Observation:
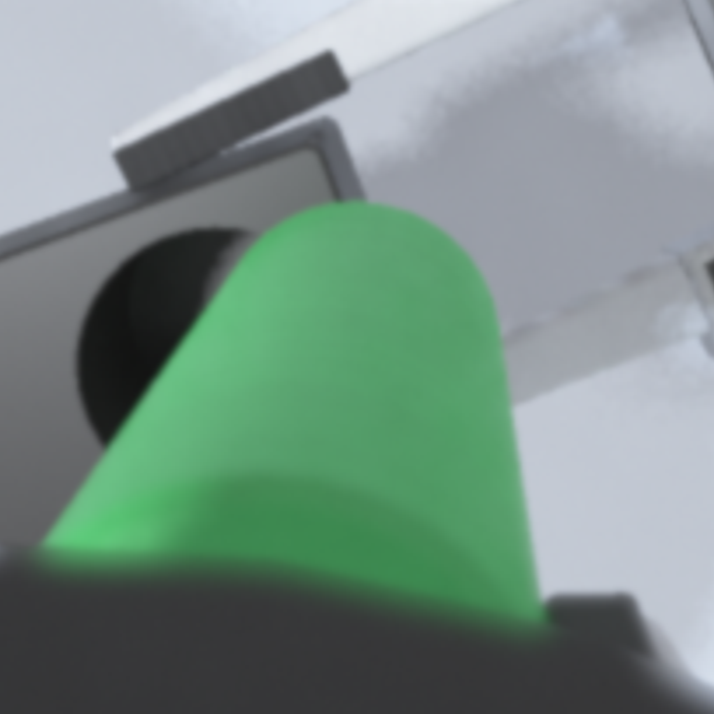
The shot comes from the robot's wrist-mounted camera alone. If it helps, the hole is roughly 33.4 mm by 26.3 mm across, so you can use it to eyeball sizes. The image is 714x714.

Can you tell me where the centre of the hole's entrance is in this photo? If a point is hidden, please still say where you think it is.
(219, 369)

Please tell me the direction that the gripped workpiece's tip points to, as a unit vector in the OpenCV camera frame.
[-0.01, -0.22, 0.98]

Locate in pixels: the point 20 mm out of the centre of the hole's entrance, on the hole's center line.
(200, 405)

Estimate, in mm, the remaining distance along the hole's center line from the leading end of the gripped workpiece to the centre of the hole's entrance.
Can't tell exactly when looking along the axis: probably 0 to 20 mm. A side view would help.

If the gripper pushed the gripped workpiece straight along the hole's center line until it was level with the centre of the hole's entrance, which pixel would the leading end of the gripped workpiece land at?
(358, 340)

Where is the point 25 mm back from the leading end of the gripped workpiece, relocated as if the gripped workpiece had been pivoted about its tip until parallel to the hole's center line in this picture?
(351, 385)

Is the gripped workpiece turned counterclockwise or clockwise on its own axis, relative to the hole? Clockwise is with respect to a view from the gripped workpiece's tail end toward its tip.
Clockwise

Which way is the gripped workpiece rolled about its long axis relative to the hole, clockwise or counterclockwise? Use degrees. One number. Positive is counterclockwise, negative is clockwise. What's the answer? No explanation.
-2

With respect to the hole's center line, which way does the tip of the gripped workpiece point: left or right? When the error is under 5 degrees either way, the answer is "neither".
neither

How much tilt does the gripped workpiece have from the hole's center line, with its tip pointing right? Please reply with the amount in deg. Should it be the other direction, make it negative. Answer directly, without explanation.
1

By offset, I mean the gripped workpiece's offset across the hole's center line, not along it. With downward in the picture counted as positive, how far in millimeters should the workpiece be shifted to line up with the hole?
+3.4 mm

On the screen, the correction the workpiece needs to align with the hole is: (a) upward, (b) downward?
(b) downward

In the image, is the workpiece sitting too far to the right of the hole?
Yes

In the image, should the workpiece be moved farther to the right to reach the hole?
No
